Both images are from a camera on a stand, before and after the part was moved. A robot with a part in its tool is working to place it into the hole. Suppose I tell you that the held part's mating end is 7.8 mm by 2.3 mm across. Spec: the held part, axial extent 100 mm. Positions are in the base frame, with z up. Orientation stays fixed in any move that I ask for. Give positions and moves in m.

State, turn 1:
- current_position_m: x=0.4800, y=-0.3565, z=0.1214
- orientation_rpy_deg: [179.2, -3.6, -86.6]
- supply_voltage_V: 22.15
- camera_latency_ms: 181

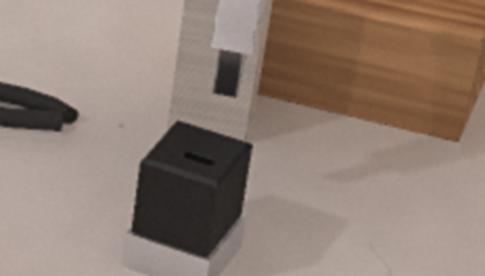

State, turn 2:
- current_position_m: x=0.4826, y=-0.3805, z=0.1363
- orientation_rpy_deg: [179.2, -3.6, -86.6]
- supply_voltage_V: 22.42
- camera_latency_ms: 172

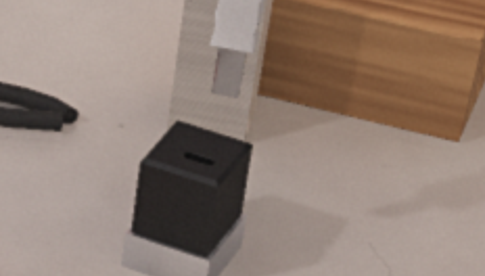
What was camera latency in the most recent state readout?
172 ms

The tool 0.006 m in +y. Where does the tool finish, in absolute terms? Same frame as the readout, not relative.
x=0.4826, y=-0.3745, z=0.1363

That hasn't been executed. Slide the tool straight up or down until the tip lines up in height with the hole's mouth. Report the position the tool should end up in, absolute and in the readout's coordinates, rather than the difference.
x=0.4826, y=-0.3805, z=0.1173

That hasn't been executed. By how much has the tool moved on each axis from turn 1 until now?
x=0.0026, y=-0.0240, z=0.0149
